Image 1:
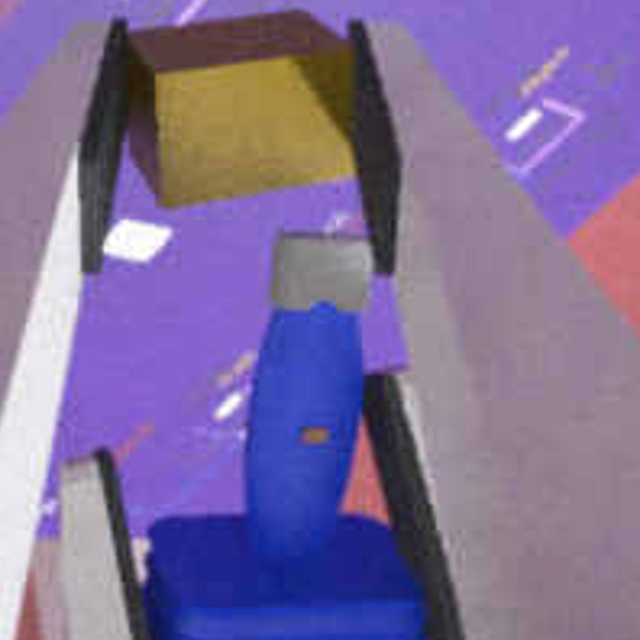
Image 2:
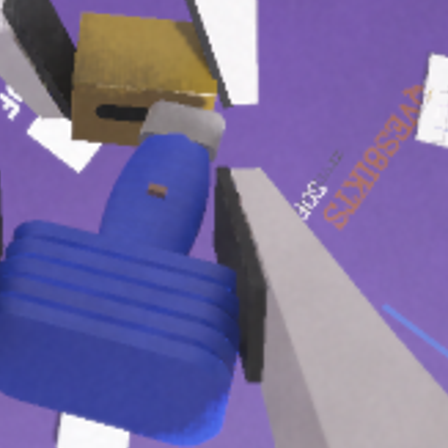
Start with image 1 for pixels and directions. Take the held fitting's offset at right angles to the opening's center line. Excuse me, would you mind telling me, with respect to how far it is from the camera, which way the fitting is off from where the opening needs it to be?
Too near the camera

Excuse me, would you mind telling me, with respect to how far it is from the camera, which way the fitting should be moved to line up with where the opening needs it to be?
Farther from the camera

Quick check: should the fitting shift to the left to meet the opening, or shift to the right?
It should shift to the left.

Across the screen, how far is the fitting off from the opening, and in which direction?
14.2 mm to the right

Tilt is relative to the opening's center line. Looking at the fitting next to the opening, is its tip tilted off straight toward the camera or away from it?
Its tip is tilted off away from the camera.

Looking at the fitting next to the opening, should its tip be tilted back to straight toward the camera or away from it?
Its tip should be tilted back toward the camera.

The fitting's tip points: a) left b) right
b

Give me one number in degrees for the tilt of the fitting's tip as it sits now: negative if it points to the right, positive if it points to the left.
-8.1°
